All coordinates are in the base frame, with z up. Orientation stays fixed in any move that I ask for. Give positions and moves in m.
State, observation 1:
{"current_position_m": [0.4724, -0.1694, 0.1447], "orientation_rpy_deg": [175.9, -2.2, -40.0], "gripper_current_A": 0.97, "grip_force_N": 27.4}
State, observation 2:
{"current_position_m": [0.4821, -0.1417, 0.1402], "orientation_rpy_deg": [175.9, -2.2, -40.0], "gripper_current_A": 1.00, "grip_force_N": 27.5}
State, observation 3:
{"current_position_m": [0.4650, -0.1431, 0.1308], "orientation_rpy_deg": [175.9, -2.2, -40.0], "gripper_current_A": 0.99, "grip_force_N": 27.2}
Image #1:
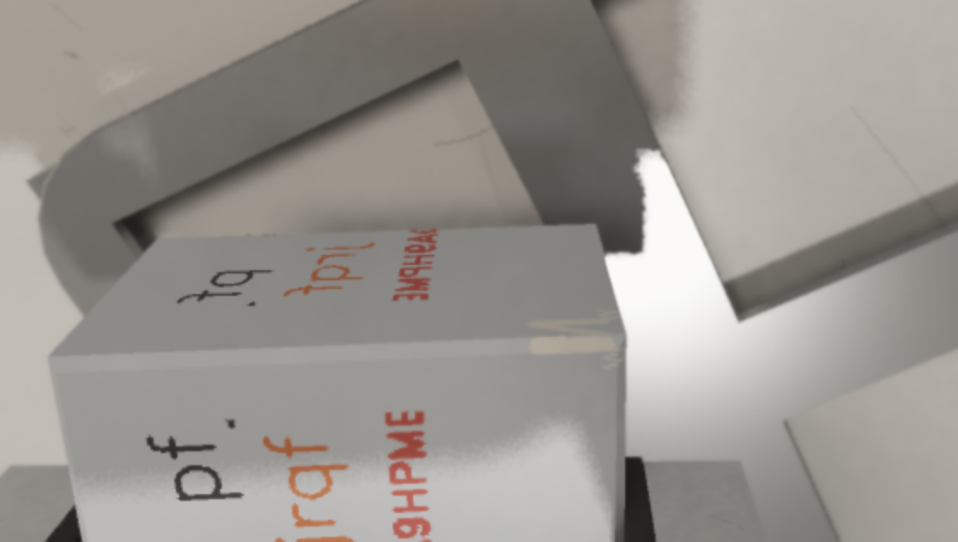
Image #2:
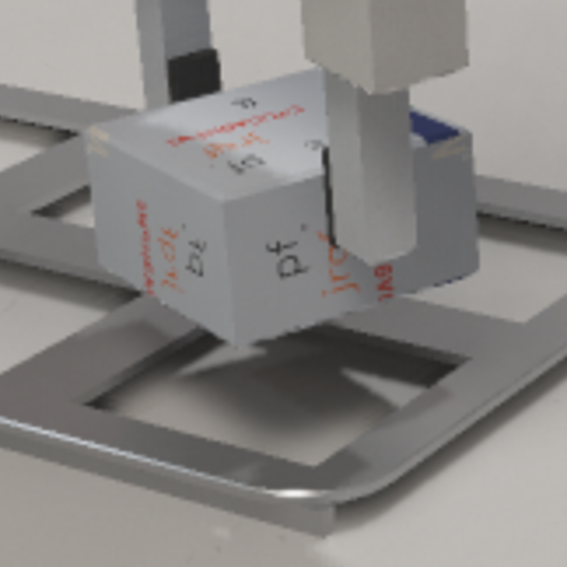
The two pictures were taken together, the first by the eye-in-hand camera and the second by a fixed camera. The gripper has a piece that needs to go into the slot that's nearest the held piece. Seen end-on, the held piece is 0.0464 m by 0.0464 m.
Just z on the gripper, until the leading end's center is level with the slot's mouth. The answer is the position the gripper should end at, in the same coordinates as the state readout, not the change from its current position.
[0.4650, -0.1431, 0.1142]
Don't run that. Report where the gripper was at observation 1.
[0.4724, -0.1694, 0.1447]
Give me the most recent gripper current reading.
0.99 A
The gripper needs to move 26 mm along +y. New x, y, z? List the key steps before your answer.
Now at [0.4650, -0.1431, 0.1308]
Move by [0.0000, 0.0260, 0.0000]
x: 0.4650 + 0.0000 = 0.4650
y: -0.1431 + 0.0260 = -0.1171
z: 0.1308 + 0.0000 = 0.1308
Answer: [0.4650, -0.1171, 0.1308]
